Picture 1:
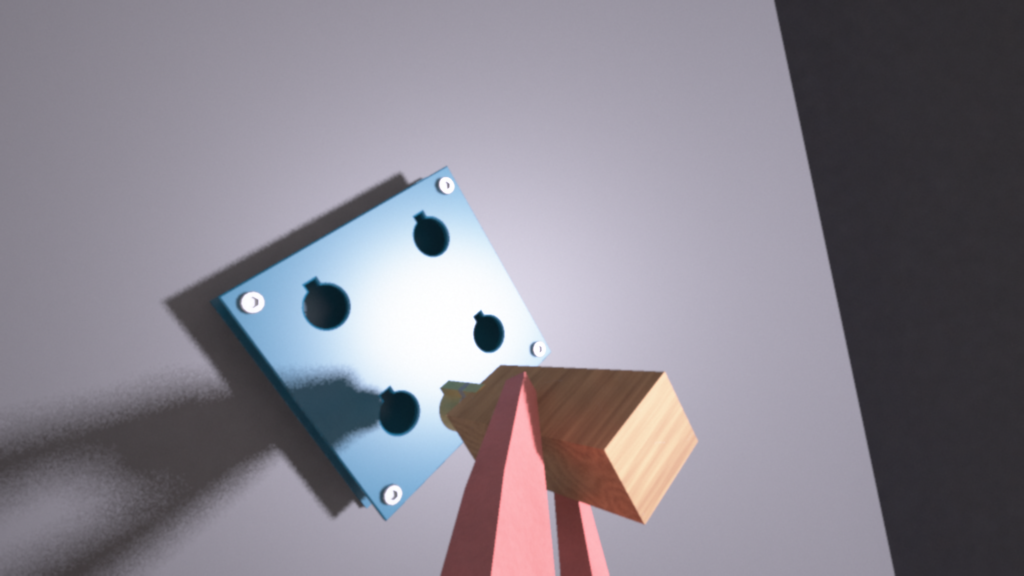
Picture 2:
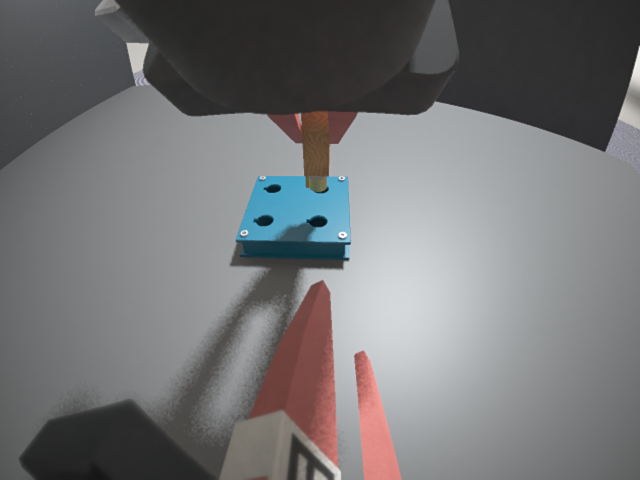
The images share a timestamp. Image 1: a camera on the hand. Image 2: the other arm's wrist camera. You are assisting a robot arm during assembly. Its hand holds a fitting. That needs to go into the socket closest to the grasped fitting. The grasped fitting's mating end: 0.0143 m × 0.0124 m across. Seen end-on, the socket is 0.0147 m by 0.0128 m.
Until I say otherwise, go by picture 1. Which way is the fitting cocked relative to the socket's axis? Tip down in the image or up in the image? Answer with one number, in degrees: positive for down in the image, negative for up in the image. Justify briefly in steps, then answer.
Tip at [457, 407]
50 mm back along its center line: [594, 433]
If it were straight, that would be at [594, 433]
The difference has a component of 0.0 px up in the image
At about 5.35 px/mm, that's 0.0 / 5.35 = 0.0 mm
Its rear end leans asin(0.0 / 50) = 0° that way
Answer: 0
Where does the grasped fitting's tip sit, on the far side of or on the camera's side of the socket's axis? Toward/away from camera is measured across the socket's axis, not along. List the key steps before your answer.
Picture 1: tip at [457, 407], socket at [399, 413]
Picture 2: tip at [317, 187], socket at [318, 221]
Let g be the gap along the axis, d the offset away from picture 1's camera, and s the offset downward in picture 1
s ≈ -4.8 mm
In picture 1 it looks 14.6 mm out along the axis: 0.45 g + 0.89 d + 0.03 s = 14.6
In picture 2 it looks 23.3 mm out along the axis: 0.76 g + 0.37 d - 0.53 s = 23.3
Solving: g = 25.5 mm, d = 3.7 mm
Answer: far side
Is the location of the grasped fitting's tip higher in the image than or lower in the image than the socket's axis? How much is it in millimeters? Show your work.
Tip at [457, 407], socket at [399, 413]
Gap along the axis ≈ 25.4 mm
Pushed straight in, it lands at [414, 399]
Its miss has a component of 16.4 px up in the image
Scale that way ≈ 3.38 px/mm
Offset = 16.4 / 3.38 = 4.9 mm
Answer: higher, 4.9 mm
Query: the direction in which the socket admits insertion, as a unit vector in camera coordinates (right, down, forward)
[-0.60, 0.09, 0.79]
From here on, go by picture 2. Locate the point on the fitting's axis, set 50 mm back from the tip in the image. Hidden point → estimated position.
[316, 118]
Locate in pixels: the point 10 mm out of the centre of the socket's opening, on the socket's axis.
[317, 210]
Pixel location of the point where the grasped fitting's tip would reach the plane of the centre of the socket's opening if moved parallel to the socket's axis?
[318, 215]
